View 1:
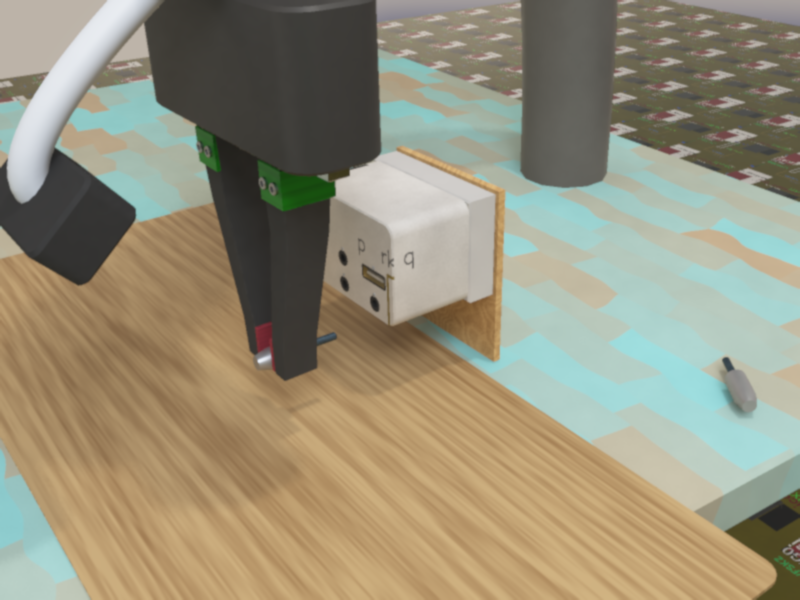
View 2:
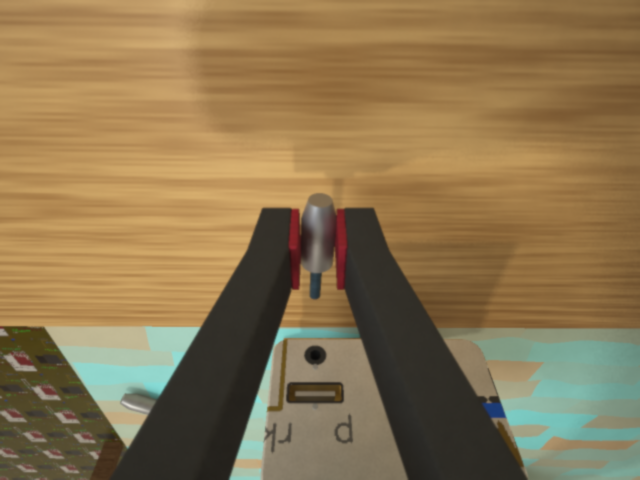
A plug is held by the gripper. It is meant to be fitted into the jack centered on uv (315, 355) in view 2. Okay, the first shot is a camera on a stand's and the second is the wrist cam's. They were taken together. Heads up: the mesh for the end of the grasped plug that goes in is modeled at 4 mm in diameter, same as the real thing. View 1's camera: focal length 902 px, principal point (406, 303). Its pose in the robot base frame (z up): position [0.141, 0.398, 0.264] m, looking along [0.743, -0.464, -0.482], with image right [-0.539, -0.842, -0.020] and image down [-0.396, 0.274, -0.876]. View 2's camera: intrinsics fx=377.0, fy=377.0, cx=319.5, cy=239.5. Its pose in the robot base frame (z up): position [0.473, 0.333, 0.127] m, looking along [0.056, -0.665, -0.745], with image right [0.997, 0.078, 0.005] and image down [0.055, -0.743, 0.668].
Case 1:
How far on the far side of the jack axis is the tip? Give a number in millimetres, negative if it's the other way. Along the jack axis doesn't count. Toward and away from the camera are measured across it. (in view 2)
9.3

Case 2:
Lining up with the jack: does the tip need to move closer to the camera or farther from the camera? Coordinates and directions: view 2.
Closer

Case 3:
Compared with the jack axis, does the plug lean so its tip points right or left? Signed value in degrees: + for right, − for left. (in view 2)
-2
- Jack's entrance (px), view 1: (374, 303)
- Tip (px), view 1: (335, 335)
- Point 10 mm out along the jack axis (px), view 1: (358, 310)
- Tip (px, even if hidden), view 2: (314, 296)
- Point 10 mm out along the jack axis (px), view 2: (315, 340)
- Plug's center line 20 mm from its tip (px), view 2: (317, 256)
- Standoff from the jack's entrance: 23.9 mm
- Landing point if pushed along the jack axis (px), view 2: (314, 334)
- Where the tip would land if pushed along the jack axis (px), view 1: (375, 320)

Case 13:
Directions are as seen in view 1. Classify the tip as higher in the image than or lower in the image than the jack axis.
Lower

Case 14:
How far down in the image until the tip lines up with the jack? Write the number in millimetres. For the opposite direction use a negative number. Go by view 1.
-7.9
